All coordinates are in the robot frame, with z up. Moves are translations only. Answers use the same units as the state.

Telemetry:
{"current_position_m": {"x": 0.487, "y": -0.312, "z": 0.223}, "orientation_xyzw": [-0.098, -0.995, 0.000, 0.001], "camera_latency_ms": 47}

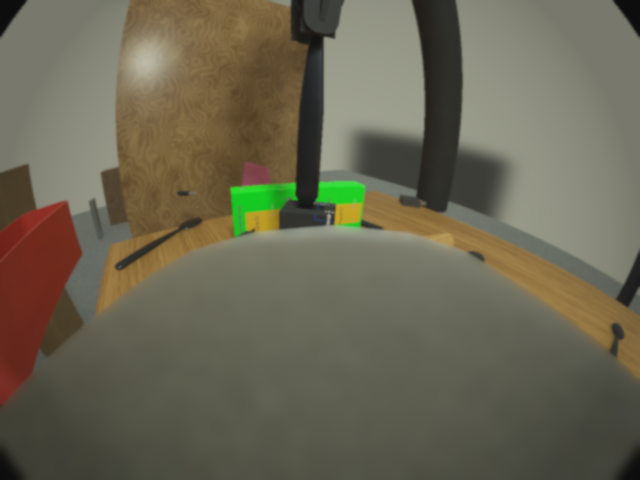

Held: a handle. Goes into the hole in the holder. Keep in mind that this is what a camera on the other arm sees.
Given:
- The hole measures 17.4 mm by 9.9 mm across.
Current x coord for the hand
0.487
